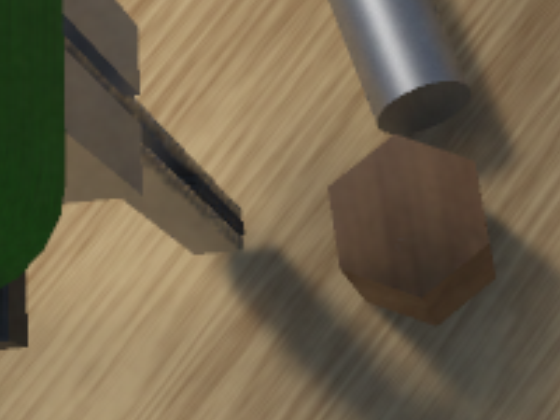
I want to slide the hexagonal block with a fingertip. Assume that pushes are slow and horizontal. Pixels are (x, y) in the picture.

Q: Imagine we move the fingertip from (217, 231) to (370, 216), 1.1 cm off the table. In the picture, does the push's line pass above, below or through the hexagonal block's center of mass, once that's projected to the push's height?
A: Above it

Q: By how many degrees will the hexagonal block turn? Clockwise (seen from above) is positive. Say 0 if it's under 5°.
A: 12
